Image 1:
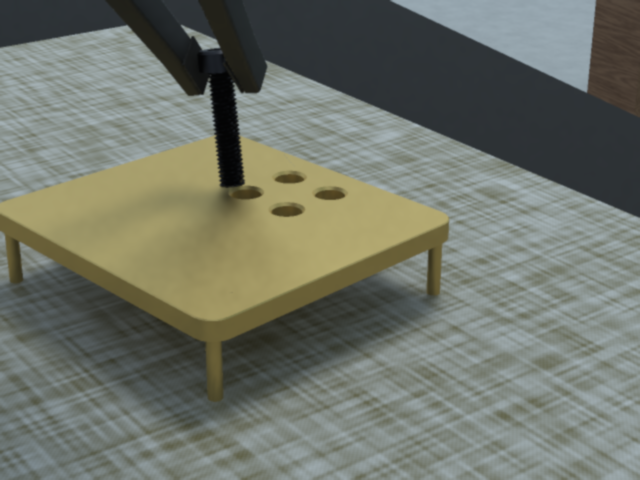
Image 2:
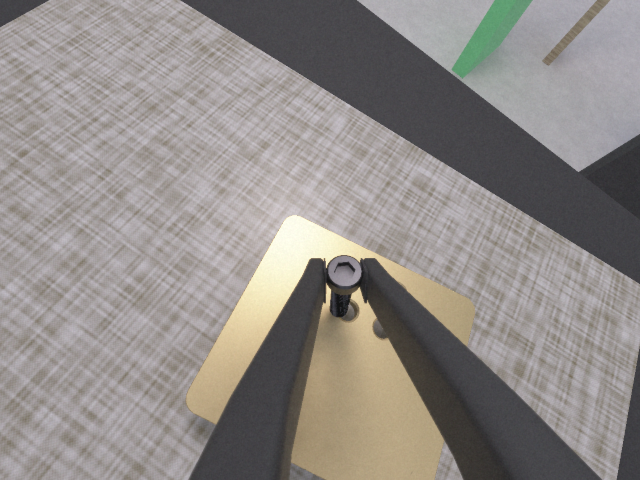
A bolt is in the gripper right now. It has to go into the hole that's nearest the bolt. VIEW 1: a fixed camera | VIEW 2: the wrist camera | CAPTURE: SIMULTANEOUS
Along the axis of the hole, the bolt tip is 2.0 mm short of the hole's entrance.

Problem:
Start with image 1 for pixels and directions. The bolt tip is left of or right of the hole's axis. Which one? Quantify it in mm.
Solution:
left, 5 mm
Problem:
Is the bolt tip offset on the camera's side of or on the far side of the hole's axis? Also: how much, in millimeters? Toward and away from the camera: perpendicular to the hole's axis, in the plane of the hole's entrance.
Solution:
far side, 3 mm
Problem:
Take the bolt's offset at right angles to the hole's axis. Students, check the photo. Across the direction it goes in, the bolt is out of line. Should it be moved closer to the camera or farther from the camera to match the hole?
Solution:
Closer
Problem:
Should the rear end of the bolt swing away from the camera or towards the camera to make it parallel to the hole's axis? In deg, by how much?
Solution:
towards, 11 deg
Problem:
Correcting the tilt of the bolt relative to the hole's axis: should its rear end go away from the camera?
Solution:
no
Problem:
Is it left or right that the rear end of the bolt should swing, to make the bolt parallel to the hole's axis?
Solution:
right
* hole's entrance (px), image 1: [246, 192]
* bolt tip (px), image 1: [232, 185]
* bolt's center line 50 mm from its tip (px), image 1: [218, 50]
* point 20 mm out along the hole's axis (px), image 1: [245, 141]
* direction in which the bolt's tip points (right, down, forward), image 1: [0.09, 0.97, 0.24]
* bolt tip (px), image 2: [338, 309]
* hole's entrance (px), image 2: [347, 310]
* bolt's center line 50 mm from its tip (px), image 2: [344, 271]
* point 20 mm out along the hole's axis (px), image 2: [357, 303]
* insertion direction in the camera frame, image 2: [-0.16, 0.36, 0.92]
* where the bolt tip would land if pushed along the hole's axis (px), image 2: [337, 309]
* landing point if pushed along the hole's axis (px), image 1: [232, 190]
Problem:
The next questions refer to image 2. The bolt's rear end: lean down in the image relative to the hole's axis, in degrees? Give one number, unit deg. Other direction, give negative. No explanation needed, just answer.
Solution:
-8
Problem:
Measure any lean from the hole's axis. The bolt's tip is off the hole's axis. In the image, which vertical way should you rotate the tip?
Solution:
Up
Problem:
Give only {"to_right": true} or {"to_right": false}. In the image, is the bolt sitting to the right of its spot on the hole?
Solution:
{"to_right": false}
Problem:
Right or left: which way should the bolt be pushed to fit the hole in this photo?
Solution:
It should be pushed to the right.
